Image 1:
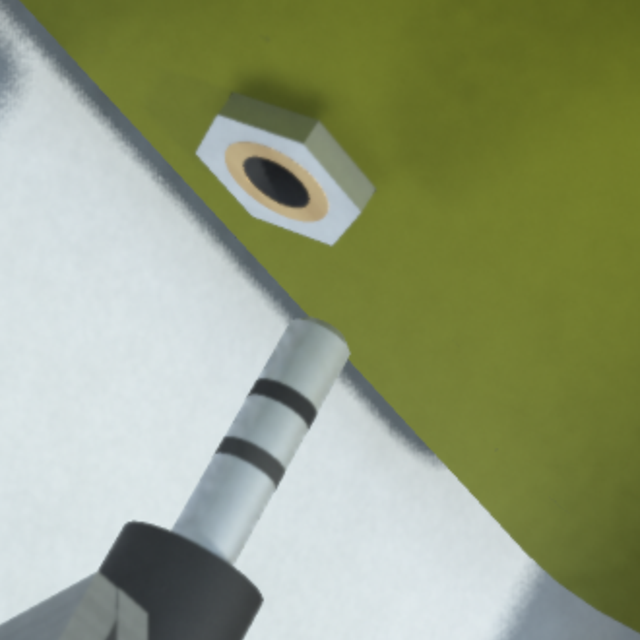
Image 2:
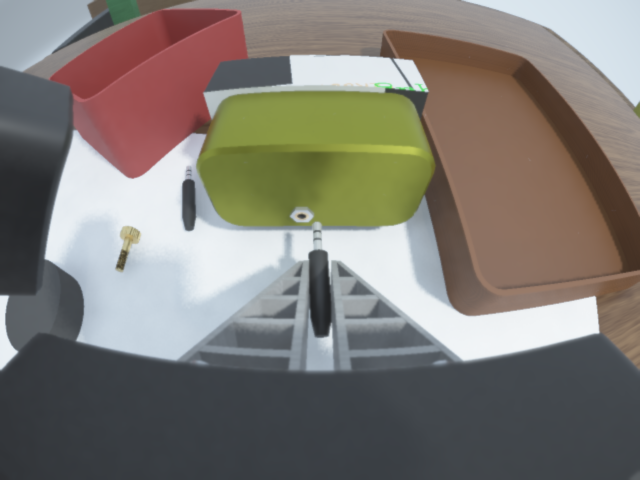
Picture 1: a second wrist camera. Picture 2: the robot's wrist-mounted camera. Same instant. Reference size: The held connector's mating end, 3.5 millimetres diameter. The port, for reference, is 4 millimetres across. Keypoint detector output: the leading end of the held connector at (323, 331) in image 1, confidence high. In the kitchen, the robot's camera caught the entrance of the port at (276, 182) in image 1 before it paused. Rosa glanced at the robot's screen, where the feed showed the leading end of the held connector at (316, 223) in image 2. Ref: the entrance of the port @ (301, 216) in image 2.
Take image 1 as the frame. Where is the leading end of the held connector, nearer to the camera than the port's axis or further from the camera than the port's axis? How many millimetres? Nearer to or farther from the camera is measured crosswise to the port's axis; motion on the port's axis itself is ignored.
2.1 mm further
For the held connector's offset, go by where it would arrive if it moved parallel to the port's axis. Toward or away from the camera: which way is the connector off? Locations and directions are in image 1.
Away from the camera
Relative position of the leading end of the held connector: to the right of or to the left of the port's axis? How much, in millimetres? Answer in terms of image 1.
6.2 mm right
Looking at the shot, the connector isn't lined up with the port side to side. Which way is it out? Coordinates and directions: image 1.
Right
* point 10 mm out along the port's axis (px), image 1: (174, 334)
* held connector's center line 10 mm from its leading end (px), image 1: (231, 495)
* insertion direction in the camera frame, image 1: [0.51, -0.78, 0.37]
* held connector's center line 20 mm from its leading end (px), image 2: (318, 268)
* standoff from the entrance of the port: 4.6 mm
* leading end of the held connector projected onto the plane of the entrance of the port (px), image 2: (316, 214)
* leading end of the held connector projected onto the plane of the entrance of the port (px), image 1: (367, 262)
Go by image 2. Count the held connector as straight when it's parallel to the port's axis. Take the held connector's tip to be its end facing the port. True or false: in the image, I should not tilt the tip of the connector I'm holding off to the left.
True
